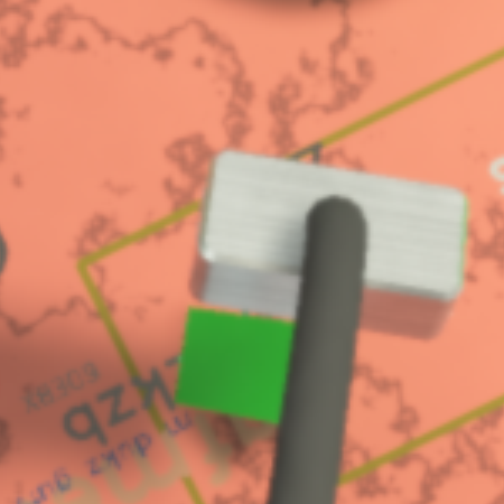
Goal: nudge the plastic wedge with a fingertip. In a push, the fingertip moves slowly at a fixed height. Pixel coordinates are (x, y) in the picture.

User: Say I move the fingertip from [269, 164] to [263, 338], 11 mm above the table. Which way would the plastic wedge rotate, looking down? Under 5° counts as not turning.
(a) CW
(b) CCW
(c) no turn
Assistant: c
